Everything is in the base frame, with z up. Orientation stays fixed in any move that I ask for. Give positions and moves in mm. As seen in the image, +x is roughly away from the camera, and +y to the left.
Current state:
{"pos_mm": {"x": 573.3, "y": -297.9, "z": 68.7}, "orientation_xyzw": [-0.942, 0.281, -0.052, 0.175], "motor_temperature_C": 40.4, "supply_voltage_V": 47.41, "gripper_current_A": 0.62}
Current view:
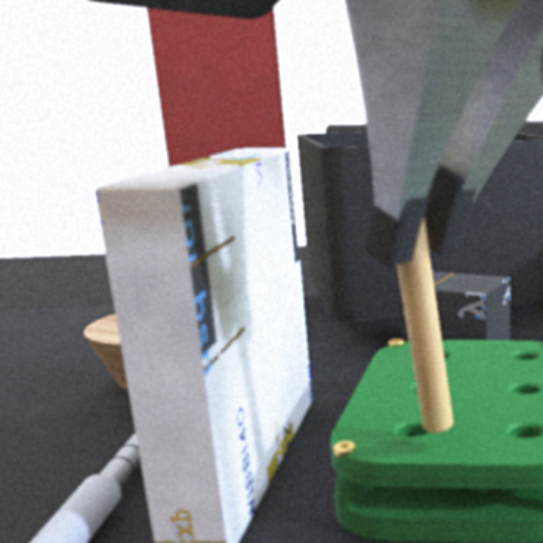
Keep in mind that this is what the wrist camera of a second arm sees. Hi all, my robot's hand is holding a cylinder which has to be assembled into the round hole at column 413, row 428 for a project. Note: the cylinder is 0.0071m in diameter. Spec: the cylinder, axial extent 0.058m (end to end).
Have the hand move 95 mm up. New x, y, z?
{"x": 573.3, "y": -297.9, "z": 163.7}

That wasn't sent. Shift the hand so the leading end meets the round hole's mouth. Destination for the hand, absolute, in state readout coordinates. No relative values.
{"x": 581.7, "y": -290.2, "z": 63.9}
